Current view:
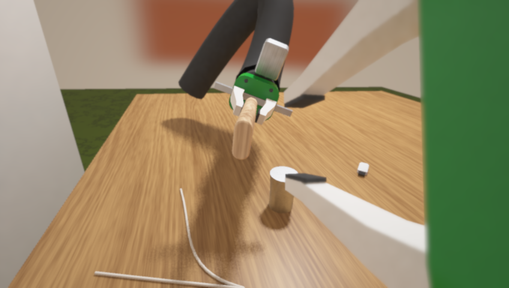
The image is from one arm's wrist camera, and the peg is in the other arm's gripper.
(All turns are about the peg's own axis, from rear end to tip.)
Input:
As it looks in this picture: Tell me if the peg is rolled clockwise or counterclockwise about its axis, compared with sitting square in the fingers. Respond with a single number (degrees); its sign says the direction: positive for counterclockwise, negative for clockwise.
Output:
14
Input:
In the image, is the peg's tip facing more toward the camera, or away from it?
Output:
toward
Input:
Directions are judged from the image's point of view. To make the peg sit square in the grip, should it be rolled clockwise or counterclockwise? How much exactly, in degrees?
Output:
14° clockwise
